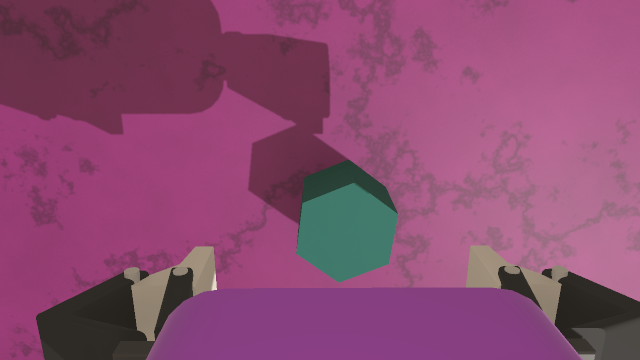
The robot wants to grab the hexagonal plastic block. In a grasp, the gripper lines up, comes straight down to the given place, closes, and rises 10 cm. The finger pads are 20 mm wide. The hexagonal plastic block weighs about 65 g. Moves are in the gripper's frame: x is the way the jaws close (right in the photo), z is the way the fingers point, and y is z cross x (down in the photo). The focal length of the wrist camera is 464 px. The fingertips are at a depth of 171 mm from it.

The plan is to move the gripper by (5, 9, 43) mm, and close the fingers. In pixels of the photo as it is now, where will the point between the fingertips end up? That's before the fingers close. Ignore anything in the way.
(346, 242)

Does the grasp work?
No.

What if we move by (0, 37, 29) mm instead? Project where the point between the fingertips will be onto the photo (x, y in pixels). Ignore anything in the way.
(337, 312)

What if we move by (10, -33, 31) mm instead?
(364, 161)
